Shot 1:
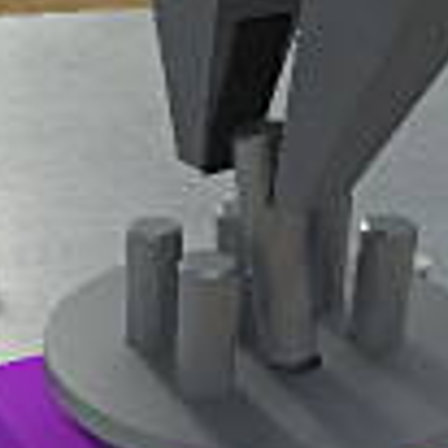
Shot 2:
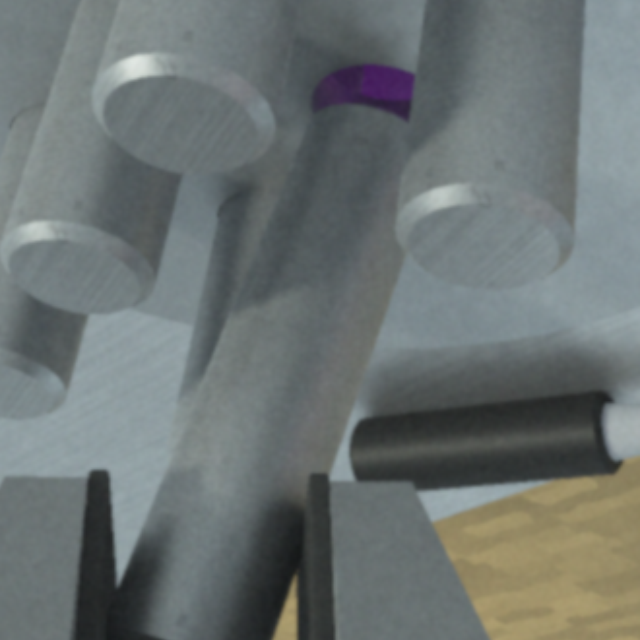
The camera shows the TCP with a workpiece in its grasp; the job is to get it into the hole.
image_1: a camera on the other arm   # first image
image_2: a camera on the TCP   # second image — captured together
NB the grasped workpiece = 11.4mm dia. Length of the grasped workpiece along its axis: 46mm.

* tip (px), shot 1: (289, 354)
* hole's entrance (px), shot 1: (293, 359)
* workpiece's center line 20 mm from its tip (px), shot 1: (277, 262)
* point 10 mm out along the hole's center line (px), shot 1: (297, 315)
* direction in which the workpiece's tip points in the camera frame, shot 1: [0.19, 0.88, 0.44]
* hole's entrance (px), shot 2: (379, 109)
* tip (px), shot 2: (374, 138)
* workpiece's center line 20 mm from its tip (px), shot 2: (297, 342)
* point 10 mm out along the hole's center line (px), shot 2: (364, 206)
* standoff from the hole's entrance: 1.8 mm
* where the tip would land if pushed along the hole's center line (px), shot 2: (377, 122)
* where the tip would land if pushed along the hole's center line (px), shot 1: (289, 362)

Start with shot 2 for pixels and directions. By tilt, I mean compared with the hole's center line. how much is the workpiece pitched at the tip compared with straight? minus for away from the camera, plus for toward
+4°

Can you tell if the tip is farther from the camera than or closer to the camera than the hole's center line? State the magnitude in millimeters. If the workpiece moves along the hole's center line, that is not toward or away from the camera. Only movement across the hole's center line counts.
1.7 mm farther

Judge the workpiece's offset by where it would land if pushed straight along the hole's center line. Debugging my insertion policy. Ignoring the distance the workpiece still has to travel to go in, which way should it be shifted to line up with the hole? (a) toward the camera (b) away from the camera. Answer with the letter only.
a

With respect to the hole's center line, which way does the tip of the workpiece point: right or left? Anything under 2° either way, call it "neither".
right

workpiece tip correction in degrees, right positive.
-10

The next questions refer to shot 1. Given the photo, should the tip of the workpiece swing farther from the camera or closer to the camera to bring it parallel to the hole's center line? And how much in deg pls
1° farther
